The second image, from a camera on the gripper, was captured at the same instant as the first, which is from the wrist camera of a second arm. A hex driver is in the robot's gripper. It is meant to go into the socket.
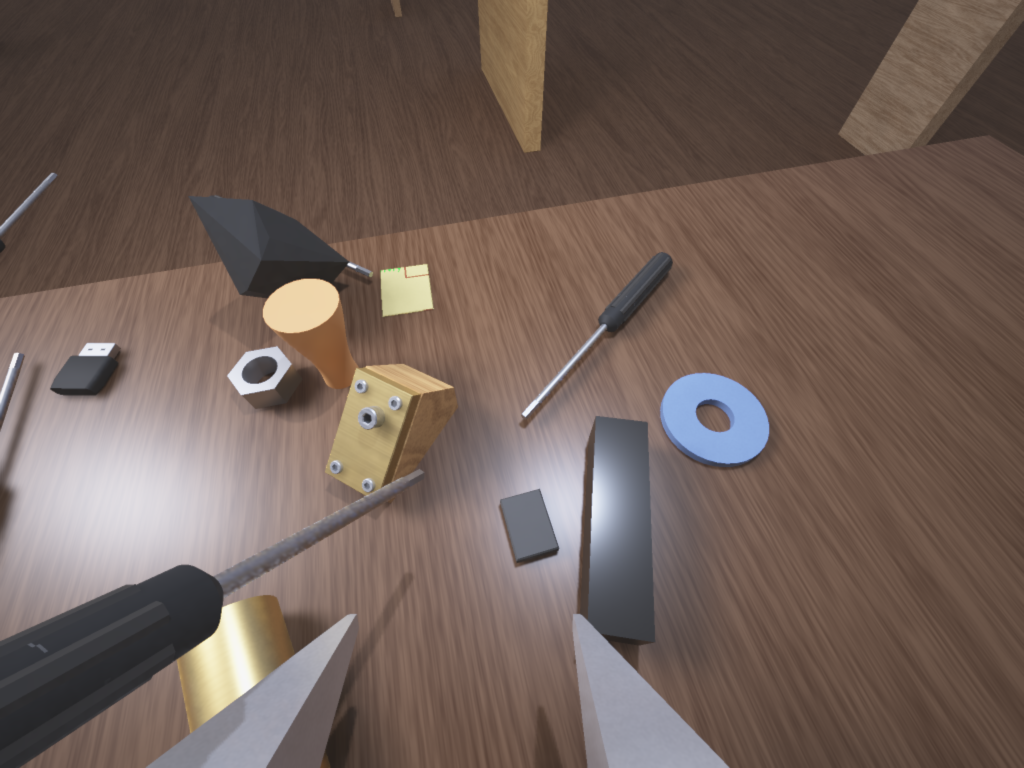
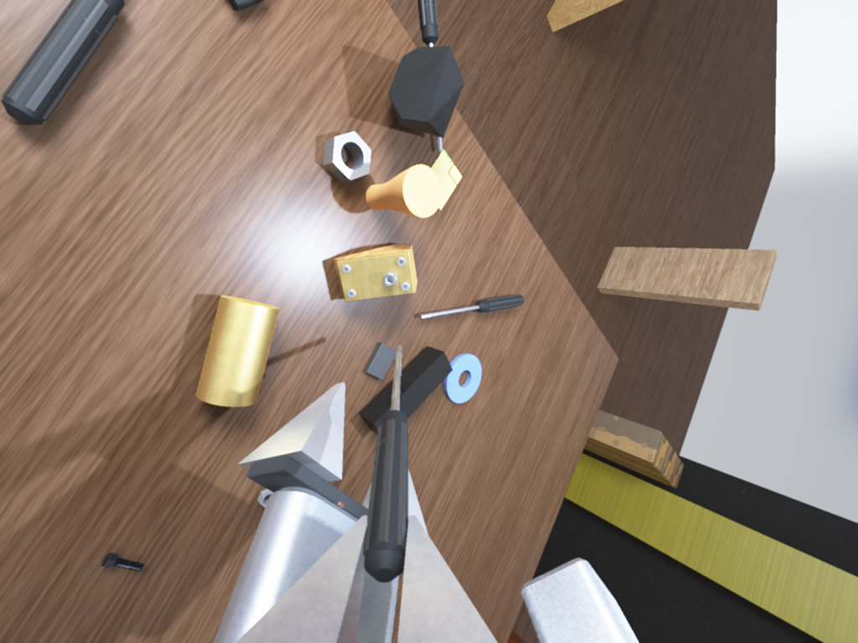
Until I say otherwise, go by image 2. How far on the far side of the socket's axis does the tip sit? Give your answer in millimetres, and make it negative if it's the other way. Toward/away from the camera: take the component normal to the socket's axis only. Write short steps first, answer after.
Image 2: tip at (398, 347), socket at (389, 280)
Image 1: tip at (419, 474), socket at (366, 418)
Let g be the gap along the axis, d the offset away from image 2's camera, and s the offset to the right in image 2
s ≈ 17.1 mm
In image 2 it looks 35.5 mm out along the axis: 0.25 g + 0.96 d - 0.14 s = 35.5
In image 1 it looks -11.3 mm out along the axis: 0.61 g - 0.39 d - 0.69 s = -11.3
Solving: g = 22.3 mm, d = 33.7 mm
Answer: 33.7

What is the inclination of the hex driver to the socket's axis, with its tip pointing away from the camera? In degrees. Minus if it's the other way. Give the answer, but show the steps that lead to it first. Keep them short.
Tip at (398, 347)
50 mm back along its center line: (396, 391)
If it were straight, that would be at (390, 387)
The difference has a component of 2.2 px farther from the camera
At about 1.78 px/mm, that's 2.2 / 1.78 = 1.2 mm
Its tail end leans asin(1.2 / 50) = 1° that way, so its tip points closer to the camera
Answer: -1

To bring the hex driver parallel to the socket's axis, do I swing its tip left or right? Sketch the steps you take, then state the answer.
Tip at (398, 347)
50 mm back along its center line: (396, 391)
If it were straight, that would be at (390, 387)
The difference has a component of 5.9 px right
At about 2.02 px/mm, that's 5.9 / 2.02 = 2.9 mm
Its tail end leans asin(2.9 / 50) = 3° that way, so its tip points left
Answer: right
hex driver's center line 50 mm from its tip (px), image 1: (304, 539)
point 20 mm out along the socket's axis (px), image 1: (329, 427)
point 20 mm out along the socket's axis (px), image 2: (386, 287)
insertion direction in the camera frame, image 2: [0.00, -0.34, 0.94]
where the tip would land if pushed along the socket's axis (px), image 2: (401, 333)
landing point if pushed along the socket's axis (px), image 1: (451, 457)
